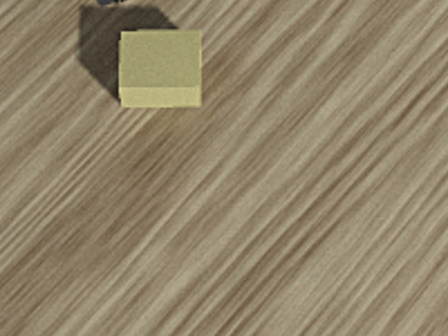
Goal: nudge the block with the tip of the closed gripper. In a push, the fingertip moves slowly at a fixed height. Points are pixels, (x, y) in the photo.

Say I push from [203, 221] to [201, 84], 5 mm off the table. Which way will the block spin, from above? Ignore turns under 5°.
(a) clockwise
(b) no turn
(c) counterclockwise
c
